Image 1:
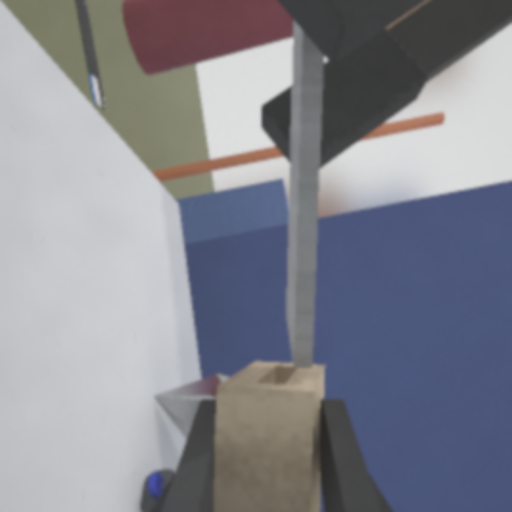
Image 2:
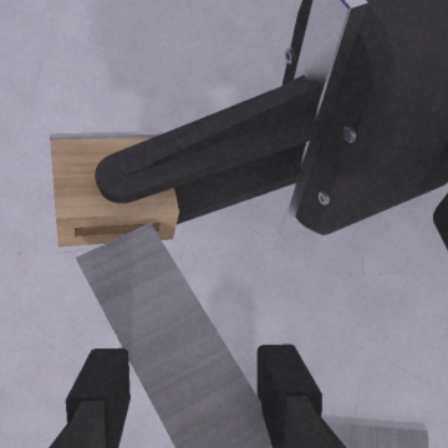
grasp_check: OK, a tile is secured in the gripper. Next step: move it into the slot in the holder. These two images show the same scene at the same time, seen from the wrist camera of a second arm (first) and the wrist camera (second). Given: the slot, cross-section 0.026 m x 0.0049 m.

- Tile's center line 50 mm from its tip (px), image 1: x=306, y=62
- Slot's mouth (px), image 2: x=117, y=229
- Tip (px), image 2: x=114, y=242
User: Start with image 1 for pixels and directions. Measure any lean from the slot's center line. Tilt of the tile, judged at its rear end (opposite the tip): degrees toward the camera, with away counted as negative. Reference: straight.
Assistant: 19°
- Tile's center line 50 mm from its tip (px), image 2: x=197, y=387
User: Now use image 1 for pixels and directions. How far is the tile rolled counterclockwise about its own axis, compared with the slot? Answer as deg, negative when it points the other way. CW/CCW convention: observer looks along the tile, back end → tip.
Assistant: 10
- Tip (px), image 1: x=297, y=339
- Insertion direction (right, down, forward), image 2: [-0.17, -0.86, 0.47]
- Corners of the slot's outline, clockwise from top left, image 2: x=74, y=227, x=160, y=222, x=158, y=231, x=74, y=236
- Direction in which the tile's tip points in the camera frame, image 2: [-0.49, -0.78, 0.39]
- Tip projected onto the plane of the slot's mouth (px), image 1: x=296, y=373
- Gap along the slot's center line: 6 mm
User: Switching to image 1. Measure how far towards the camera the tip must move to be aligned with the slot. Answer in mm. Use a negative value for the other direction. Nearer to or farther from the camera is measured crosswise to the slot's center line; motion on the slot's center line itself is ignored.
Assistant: 2
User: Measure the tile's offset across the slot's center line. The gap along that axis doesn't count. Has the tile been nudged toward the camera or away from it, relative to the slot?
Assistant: Away from it
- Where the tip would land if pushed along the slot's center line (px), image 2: x=111, y=224
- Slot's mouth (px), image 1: x=279, y=373
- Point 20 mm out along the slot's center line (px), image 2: x=125, y=287
